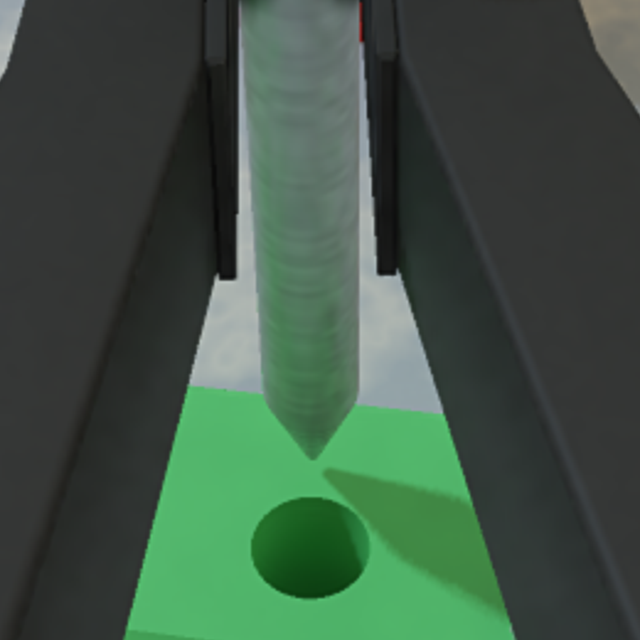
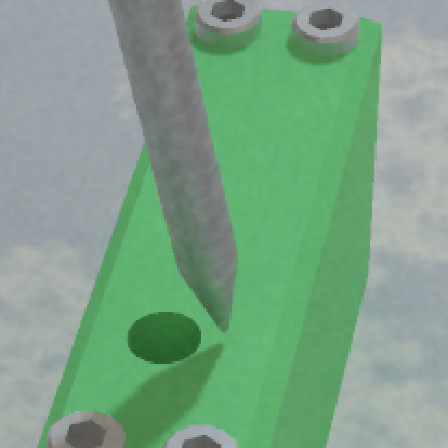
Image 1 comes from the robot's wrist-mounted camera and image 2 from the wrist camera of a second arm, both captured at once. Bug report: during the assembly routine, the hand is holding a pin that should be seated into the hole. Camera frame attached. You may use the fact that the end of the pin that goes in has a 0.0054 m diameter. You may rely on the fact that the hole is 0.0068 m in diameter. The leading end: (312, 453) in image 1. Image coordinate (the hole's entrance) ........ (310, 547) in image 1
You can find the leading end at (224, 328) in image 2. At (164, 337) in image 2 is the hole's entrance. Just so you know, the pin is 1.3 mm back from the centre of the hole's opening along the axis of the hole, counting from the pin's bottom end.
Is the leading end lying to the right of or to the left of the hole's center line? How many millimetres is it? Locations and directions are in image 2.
Right, 5 mm

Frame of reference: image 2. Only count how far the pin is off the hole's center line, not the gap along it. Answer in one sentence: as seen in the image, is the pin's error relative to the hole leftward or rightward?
Its error is rightward.

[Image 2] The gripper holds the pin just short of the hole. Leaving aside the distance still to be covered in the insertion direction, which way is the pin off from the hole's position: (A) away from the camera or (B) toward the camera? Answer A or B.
B
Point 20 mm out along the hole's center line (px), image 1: (300, 320)
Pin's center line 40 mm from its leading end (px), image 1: (300, 46)
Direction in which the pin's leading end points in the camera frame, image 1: [0.03, 0.65, 0.76]
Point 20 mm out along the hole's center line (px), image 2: (155, 158)
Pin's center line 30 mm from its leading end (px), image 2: (157, 51)
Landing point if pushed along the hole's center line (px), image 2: (224, 339)
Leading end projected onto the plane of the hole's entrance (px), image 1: (313, 467)
